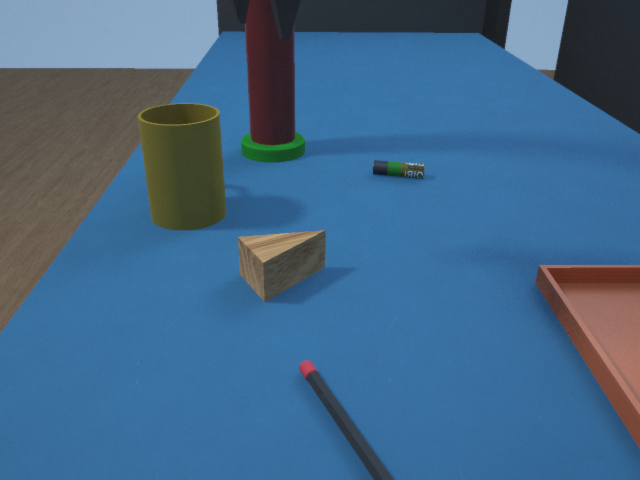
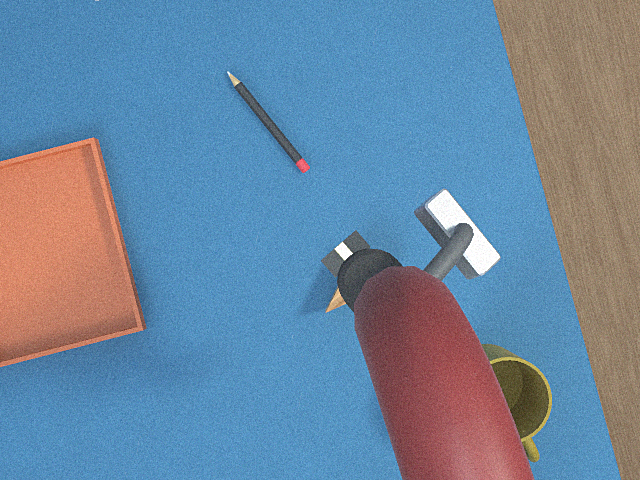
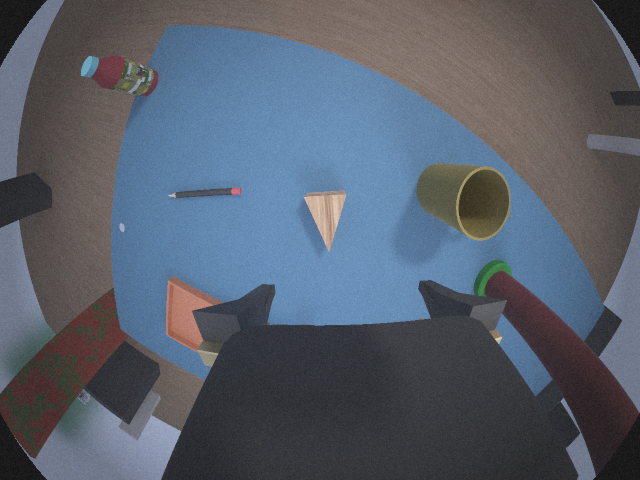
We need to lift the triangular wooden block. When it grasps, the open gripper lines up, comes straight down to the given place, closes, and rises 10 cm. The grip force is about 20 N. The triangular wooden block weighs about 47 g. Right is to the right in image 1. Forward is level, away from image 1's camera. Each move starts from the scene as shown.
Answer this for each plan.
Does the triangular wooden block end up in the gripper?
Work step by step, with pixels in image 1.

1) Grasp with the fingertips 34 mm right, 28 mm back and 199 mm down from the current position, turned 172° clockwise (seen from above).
Open fingertips: (281, 257) and (332, 295)
Their height above the table: 17 mm
Way in: a finger hits the triangular wooden block at (278, 236).
Answer: No.

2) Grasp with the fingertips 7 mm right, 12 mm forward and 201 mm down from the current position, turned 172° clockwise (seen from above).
Open fingertips: (256, 238) and (301, 271)
Their height above the table: 15 mm
Way in: clear.
The fingers overlap it by 24 mm from their tips.
Width at the pads: 29 mm
Once gripped, the pads press on it about 20° from head-on.
Weight: about 47 g
Center of mass: (276, 262), 13 mm horizontally from the middle of where it's gripped
The pads can hold that.
Answer: Yes.

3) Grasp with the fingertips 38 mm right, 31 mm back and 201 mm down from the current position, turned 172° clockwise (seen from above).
Open fingertips: (286, 260) and (337, 298)
Their height above the table: 15 mm
Way in: a finger hits the triangular wooden block at (283, 237).
Answer: No.
